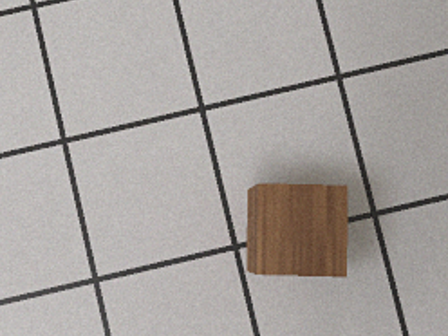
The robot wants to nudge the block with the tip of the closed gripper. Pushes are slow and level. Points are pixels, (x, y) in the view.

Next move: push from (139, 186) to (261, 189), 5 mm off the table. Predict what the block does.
It slides, and turns clockwise by about 25° (seen from above).
